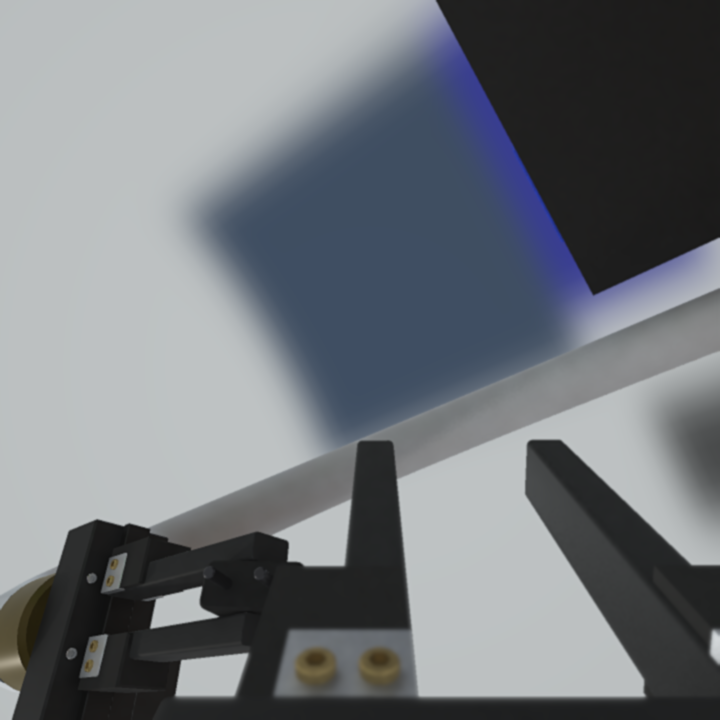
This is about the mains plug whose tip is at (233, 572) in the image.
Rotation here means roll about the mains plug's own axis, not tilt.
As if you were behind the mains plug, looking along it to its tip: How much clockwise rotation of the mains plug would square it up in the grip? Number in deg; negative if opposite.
2.4

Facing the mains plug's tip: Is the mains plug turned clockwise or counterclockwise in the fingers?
Clockwise

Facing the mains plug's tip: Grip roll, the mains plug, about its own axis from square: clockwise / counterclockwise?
Clockwise
